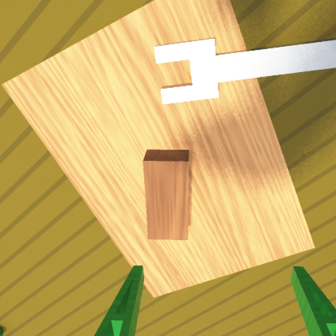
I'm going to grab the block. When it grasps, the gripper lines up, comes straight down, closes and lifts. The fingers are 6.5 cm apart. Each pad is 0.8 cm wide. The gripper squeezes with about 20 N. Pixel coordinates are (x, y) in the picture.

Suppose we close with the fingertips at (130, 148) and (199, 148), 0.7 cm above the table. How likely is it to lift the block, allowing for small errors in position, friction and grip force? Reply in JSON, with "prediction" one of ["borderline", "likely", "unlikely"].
{"prediction": "borderline"}
